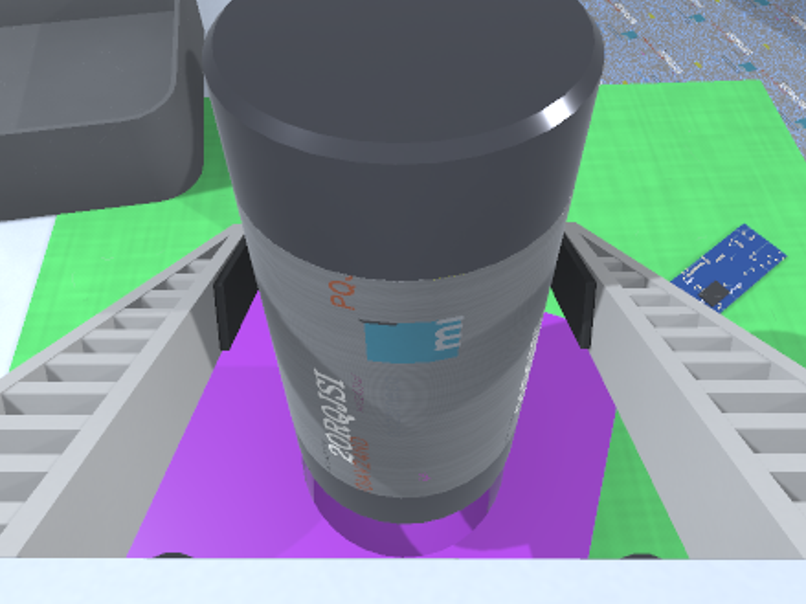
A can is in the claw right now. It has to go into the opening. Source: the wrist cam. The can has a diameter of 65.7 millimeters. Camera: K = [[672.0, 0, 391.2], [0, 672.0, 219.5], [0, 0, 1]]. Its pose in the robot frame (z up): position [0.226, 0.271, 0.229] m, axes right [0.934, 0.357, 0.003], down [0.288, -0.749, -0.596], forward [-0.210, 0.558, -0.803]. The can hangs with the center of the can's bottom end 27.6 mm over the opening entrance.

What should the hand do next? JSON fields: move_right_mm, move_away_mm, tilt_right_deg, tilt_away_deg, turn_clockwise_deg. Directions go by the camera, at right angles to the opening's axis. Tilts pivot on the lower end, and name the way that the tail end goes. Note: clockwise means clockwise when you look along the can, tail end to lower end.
{"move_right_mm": 0.0, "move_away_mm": -0.3, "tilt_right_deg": 2, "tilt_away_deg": -7, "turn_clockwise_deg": 0}
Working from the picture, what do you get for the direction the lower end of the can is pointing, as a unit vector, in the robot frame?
[0.07, -0.11, -0.99]
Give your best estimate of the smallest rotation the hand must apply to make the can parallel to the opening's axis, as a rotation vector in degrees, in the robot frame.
[7, 4, 0]
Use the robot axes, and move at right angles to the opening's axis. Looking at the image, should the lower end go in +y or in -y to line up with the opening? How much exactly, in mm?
-y, 0.3 mm
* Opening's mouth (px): (403, 446)
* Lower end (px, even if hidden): (404, 415)
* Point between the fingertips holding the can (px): (403, 251)
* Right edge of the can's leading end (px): (506, 420)
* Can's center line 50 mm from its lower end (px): (404, 319)
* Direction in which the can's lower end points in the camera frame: [0.02, 0.70, 0.72]
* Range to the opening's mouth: 24.0 cm
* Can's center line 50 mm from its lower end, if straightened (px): (408, 341)
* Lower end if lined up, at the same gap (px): (404, 416)
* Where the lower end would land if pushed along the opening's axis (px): (403, 445)
